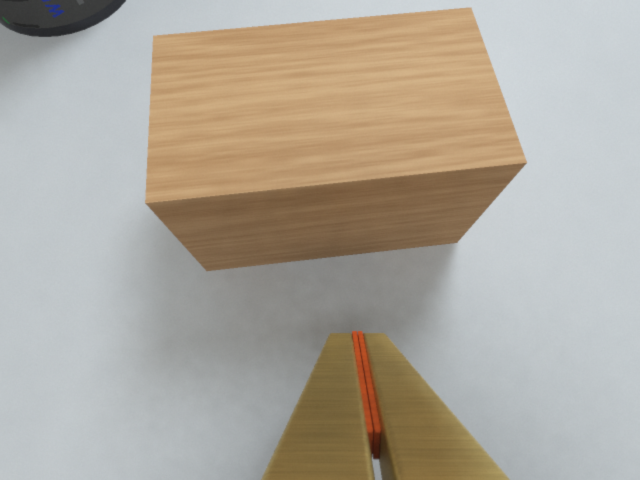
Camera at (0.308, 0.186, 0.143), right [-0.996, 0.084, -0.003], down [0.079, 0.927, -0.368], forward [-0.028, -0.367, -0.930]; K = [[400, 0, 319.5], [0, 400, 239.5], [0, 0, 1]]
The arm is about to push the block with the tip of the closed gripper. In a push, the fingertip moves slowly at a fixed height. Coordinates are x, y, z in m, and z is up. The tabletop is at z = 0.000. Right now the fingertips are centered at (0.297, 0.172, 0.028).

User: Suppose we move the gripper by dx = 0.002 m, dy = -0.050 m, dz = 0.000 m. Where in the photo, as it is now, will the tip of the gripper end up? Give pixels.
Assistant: (334, 188)

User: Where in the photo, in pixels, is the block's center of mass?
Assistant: (325, 152)

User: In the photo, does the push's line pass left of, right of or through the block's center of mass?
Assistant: Through it

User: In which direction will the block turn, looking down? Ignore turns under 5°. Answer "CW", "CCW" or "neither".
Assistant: neither

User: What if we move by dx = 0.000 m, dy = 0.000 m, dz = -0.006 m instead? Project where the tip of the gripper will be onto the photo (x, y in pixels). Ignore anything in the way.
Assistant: (354, 344)
